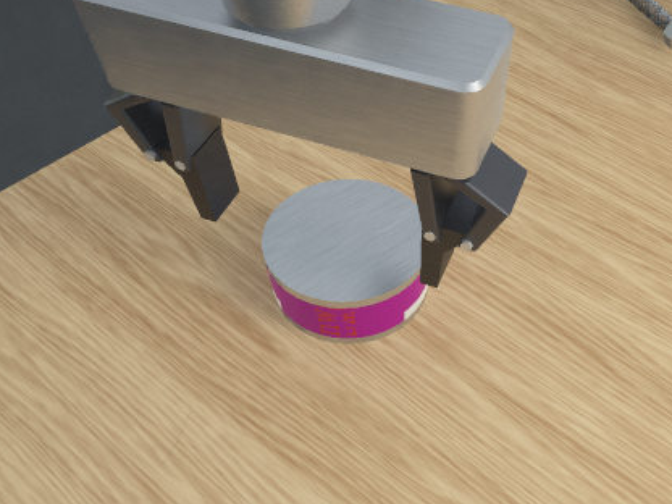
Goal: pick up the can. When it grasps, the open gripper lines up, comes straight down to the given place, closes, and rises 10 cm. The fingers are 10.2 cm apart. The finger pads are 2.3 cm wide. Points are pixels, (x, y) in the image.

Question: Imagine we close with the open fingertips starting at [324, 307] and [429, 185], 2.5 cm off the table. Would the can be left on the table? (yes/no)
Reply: yes
